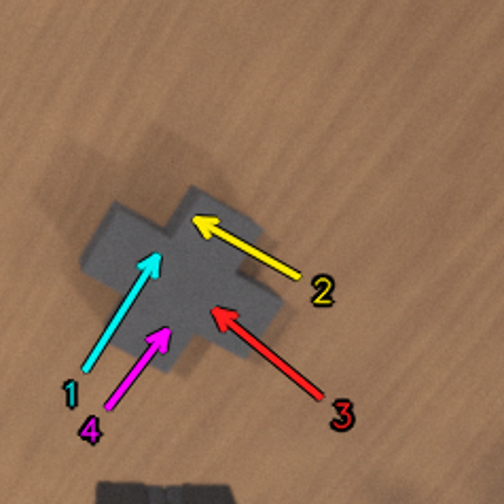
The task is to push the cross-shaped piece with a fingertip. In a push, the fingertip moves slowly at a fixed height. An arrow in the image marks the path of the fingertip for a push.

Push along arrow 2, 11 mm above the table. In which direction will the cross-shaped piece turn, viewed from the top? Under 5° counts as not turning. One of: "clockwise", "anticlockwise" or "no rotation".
anticlockwise
